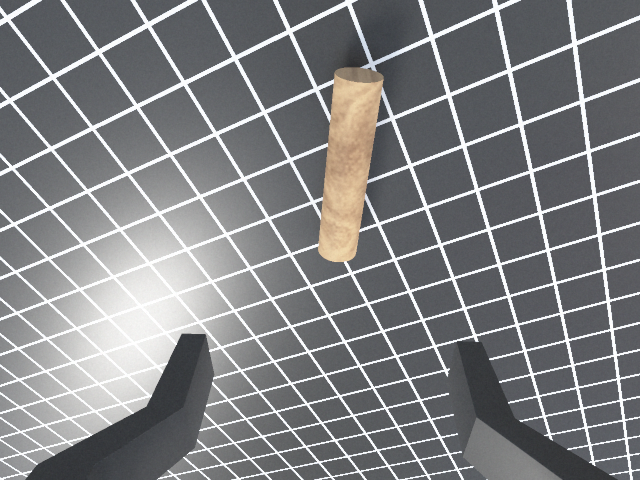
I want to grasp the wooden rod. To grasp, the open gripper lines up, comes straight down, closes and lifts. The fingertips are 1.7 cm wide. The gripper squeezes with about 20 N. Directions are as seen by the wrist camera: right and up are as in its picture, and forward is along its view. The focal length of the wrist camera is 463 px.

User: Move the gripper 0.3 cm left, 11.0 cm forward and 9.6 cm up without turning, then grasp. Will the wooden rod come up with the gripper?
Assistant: Yes
